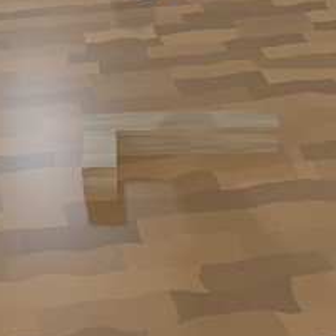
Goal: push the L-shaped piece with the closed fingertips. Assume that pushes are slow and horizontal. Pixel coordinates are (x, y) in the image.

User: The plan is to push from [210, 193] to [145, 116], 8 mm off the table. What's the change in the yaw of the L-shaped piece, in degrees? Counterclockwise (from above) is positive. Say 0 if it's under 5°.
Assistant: 40
